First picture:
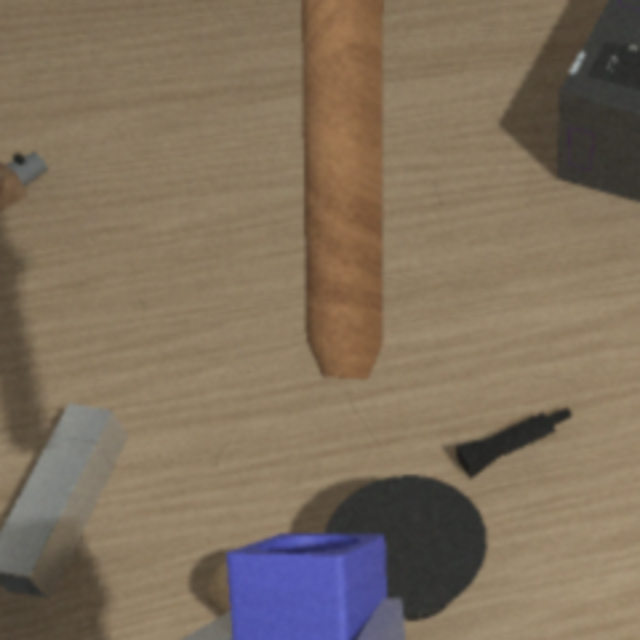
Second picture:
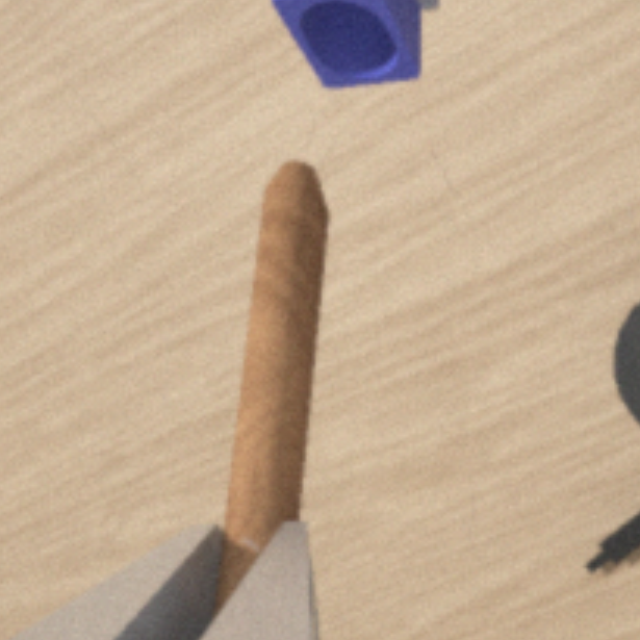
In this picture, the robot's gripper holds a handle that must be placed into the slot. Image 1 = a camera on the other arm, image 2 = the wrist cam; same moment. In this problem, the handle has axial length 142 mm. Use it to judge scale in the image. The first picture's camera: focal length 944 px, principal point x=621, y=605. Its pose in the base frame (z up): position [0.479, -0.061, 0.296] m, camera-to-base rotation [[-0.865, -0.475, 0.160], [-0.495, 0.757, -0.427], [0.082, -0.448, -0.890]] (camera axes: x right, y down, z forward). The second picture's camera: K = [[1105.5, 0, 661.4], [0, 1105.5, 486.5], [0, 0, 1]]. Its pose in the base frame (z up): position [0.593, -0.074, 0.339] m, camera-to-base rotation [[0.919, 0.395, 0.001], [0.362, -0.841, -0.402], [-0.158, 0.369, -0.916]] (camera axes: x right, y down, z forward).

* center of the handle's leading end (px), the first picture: x=345, y=378
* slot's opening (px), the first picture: x=310, y=543
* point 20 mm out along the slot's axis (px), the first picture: x=301, y=373
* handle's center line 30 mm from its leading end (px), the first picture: x=343, y=97
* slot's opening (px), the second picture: x=349, y=41
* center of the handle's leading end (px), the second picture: x=300, y=175
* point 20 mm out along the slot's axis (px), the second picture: x=343, y=175
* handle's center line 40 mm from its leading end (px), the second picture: x=267, y=483
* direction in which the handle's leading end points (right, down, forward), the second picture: [0.00, -0.95, 0.31]
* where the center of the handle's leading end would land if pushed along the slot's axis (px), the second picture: x=309, y=44
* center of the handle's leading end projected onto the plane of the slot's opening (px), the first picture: x=353, y=544
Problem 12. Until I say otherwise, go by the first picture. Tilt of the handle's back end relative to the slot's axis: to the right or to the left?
right
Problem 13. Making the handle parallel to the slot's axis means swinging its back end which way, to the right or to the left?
left
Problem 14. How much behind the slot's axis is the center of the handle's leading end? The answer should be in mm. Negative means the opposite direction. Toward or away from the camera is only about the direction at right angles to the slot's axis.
-2.0
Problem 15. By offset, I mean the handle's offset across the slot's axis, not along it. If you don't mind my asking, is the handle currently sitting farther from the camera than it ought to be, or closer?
closer
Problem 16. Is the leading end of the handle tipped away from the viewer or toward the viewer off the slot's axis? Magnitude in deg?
away, 1 deg
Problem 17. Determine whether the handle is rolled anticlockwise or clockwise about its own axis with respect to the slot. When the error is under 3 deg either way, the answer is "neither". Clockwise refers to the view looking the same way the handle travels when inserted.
clockwise
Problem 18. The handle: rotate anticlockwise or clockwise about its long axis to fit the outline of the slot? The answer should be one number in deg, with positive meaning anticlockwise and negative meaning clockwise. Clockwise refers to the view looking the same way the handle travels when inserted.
11
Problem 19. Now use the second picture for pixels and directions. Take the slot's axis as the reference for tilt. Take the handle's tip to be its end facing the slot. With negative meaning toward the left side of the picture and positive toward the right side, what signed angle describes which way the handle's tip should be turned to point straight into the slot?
-2°
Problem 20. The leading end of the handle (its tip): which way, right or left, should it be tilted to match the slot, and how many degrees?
Left, 2°
